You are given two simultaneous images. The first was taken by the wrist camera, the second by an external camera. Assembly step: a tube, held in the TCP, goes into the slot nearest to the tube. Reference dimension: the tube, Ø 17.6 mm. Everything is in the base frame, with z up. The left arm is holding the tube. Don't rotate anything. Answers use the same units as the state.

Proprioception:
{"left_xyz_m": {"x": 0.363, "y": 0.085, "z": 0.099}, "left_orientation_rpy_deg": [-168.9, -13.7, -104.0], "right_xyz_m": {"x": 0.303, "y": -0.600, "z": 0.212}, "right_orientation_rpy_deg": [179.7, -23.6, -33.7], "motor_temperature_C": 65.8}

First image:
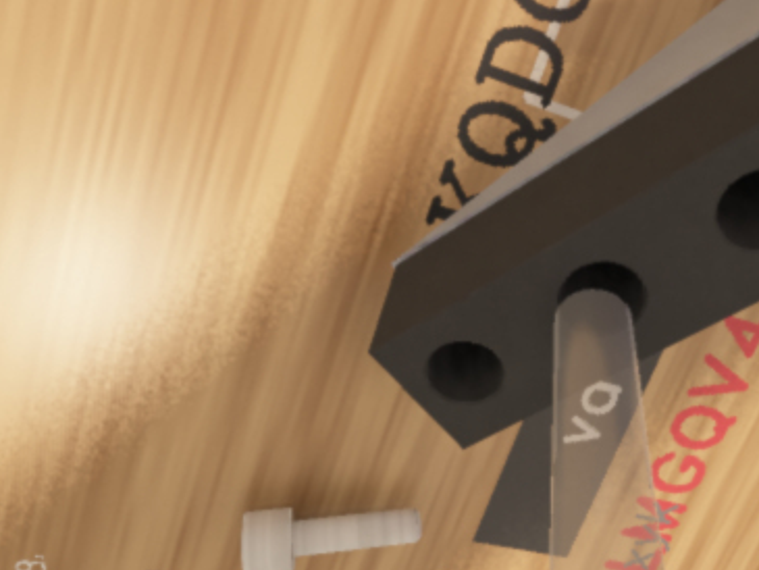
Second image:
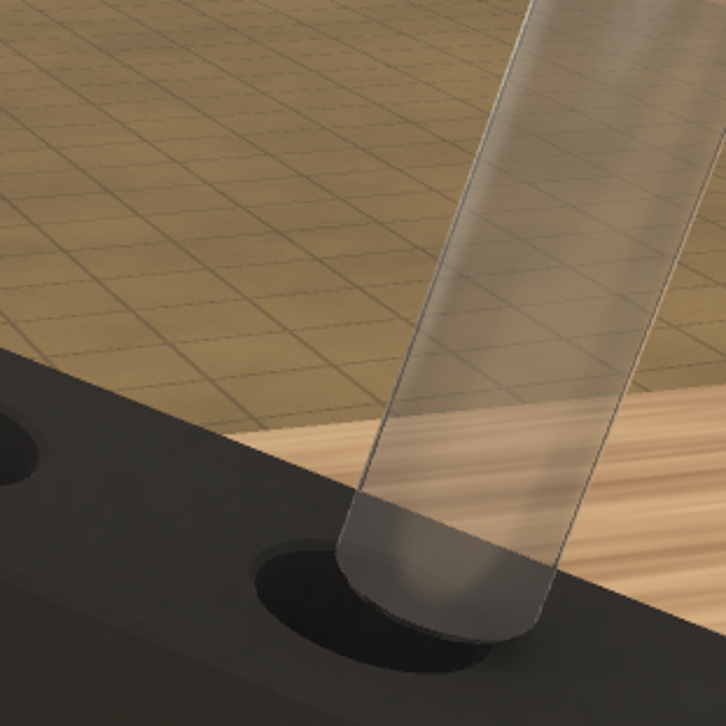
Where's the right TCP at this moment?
{"x": 0.303, "y": -0.600, "z": 0.212}
